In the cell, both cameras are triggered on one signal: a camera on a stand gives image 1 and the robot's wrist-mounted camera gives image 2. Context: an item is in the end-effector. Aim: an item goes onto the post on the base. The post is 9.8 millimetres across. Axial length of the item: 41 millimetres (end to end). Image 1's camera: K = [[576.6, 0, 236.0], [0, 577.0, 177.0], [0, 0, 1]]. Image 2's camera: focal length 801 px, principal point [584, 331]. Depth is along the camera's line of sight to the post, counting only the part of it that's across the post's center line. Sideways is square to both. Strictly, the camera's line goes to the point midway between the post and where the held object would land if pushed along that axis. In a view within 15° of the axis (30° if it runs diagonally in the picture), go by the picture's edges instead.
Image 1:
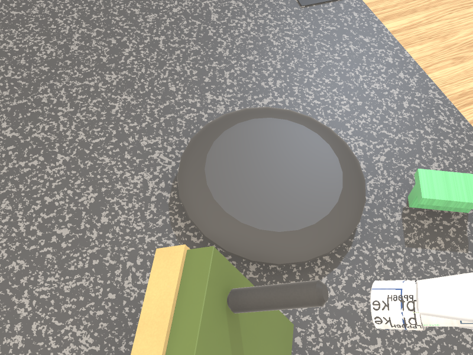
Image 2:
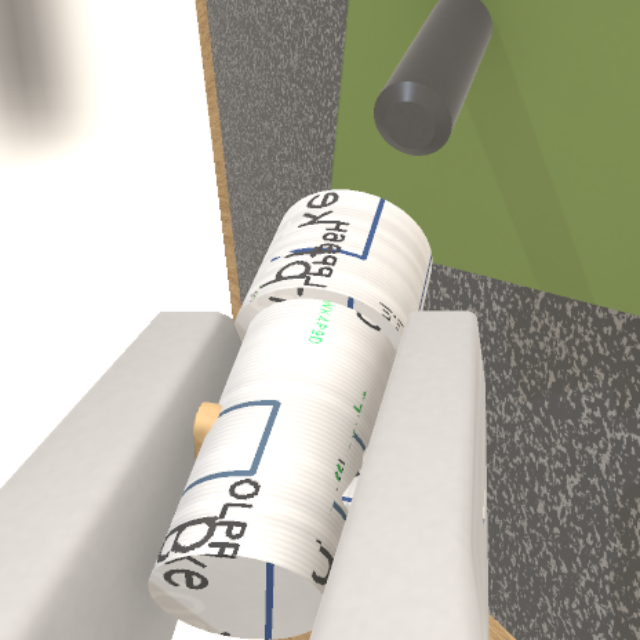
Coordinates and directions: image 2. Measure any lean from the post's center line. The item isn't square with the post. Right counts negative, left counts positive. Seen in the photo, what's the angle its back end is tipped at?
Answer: -4.8°
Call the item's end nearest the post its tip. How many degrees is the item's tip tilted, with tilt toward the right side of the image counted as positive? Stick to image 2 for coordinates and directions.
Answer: -4.8°
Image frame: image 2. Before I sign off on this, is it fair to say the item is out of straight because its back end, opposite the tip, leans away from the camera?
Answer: Yes
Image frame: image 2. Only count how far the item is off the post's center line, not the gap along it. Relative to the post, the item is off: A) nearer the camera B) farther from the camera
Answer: B
